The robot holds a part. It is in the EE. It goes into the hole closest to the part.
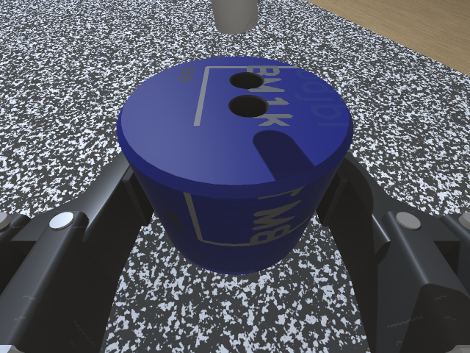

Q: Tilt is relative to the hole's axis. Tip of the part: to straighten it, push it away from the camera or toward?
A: Toward

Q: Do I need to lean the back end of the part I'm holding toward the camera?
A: No.

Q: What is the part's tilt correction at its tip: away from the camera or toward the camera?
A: The tip needs 5.4° toward the camera.

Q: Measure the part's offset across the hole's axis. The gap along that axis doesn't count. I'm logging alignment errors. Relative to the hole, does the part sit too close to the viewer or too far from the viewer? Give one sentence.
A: It sits too far from the viewer.

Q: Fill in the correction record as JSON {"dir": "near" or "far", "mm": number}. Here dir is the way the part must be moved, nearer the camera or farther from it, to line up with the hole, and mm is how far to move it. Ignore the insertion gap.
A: {"dir": "near", "mm": 1.3}

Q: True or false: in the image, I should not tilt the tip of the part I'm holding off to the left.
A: False

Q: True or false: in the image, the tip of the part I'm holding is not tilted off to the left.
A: True

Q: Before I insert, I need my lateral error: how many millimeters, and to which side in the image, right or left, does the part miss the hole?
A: 3.4 mm, left

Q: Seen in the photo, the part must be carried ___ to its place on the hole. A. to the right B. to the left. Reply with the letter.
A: A

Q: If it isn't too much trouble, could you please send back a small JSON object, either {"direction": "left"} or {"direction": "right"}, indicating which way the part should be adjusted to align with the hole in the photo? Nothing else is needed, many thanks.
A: {"direction": "right"}
